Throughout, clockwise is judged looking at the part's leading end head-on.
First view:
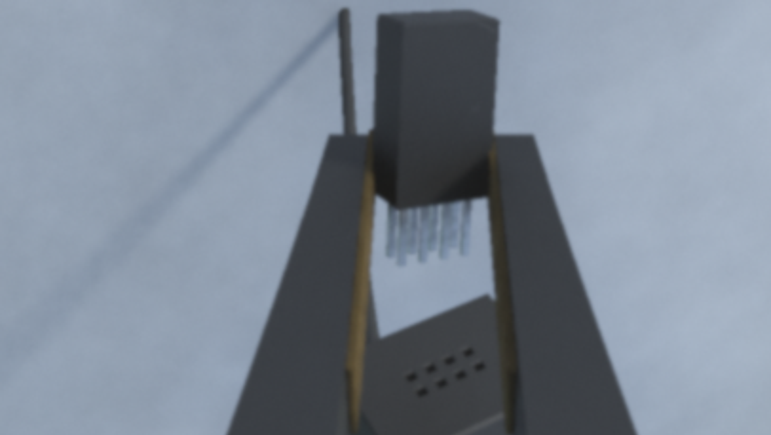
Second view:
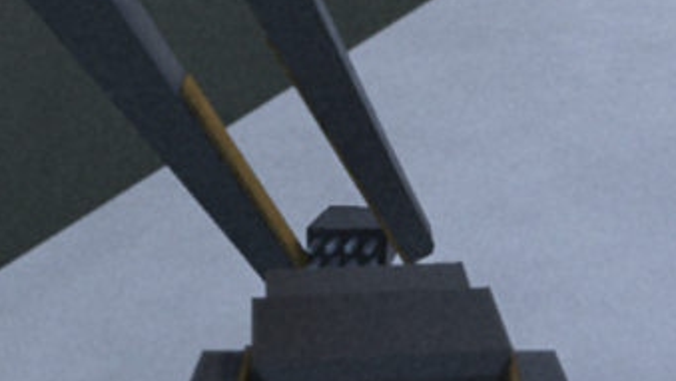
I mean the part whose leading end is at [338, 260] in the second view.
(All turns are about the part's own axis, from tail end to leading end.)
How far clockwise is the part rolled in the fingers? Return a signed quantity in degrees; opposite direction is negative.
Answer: +28
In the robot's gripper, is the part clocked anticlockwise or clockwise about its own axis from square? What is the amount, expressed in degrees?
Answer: Clockwise, 28°
